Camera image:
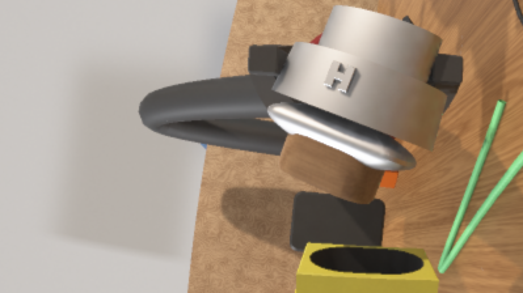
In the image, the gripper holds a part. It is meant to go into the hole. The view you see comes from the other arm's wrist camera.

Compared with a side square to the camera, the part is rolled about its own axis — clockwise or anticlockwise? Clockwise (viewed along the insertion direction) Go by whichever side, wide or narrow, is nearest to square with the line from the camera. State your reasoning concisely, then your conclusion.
Across its tip, its midline runs from (283, 165) to (367, 204)
Square to the camera, that would run from (277, 166) to (369, 201)
So it's rolled about 21° clockwise
=> clockwise
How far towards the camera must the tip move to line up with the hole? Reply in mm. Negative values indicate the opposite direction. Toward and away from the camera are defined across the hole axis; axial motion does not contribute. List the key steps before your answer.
Tip at (323, 184), hole at (366, 259)
Gap along the axis ≈ 20.8 mm
Pushed straight in, it lands at (320, 258)
Its miss has a component of 1.1 px nearer to the camera
Scale that way ≈ 1.19 px/mm
Offset = 1.1 / 1.19 = 0.9 mm
=> -0.9
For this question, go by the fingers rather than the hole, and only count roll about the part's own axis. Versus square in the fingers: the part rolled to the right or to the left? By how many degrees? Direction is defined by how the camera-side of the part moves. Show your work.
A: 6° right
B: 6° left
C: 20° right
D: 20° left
Across its tip, its midline runs from (283, 165) to (367, 204)
Square in the fingers, that would run from (277, 166) to (369, 201)
So it's rolled about 20° to the left
=> D
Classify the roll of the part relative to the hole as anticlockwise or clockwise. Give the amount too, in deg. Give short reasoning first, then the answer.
Across its tip, its midline runs from (283, 165) to (367, 204)
Matched to the hole, that would run from (277, 166) to (369, 201)
So it's rolled about 21° clockwise
=> clockwise, 21°
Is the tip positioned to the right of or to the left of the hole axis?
left
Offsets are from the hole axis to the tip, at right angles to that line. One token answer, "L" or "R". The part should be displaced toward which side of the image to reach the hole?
R
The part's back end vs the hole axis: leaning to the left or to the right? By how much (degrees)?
right, 18°
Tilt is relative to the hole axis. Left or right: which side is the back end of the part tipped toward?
Right
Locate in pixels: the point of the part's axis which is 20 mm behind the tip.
(350, 113)
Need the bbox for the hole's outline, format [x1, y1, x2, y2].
[309, 246, 423, 274]
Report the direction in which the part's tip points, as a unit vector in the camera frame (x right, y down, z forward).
[-0.36, 0.93, 0.11]
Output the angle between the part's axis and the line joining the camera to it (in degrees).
80°
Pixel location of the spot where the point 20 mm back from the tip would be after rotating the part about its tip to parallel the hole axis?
(327, 108)
